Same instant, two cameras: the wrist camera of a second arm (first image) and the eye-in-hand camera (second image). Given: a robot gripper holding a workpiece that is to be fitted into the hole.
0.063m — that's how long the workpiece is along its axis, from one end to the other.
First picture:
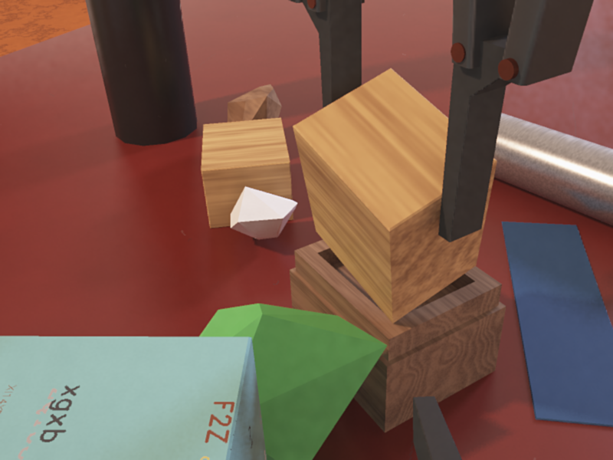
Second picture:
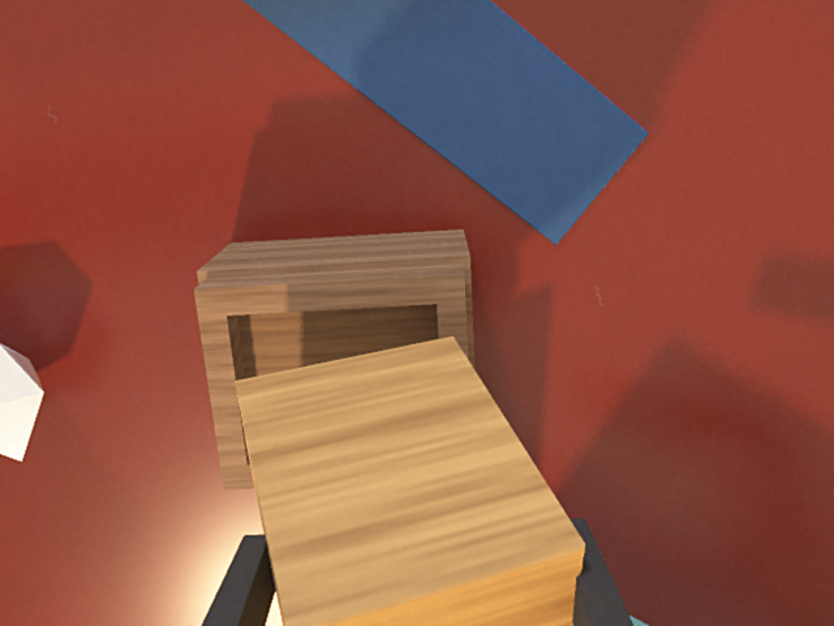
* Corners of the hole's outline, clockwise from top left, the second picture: (226, 315), (436, 303), (445, 454), (247, 464)
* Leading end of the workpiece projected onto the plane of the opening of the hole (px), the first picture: (392, 275)
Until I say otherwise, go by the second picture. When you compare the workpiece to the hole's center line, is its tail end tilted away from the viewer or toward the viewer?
Away
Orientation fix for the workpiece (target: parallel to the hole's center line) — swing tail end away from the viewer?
No
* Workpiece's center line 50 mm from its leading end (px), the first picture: (390, 168)
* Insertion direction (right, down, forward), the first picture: [0.04, 0.83, 0.55]
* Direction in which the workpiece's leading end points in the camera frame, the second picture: [-0.32, -0.53, 0.79]
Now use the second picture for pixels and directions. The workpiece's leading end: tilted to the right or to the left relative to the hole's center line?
Left
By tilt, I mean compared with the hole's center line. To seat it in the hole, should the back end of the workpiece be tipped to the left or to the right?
left
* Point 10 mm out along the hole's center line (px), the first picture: (393, 246)
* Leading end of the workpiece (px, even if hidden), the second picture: (352, 422)
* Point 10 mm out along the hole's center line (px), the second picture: (334, 403)
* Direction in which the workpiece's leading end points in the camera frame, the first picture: [0.13, 0.53, 0.84]
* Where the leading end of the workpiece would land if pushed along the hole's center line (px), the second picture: (357, 400)
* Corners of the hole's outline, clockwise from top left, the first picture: (317, 252), (393, 222), (475, 281), (392, 320)
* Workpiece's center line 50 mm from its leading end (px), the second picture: (420, 597)
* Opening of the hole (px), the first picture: (393, 266)
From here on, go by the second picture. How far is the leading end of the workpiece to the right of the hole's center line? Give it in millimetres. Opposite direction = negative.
5.2
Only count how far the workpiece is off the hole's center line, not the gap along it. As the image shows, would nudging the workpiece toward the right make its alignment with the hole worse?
Yes
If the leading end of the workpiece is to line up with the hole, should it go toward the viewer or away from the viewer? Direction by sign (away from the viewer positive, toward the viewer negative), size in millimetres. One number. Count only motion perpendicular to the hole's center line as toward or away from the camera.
-2.3
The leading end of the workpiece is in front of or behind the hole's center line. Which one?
Behind
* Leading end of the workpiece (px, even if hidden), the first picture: (393, 248)
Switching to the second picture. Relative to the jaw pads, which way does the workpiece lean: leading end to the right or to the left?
Left
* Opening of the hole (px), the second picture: (338, 387)
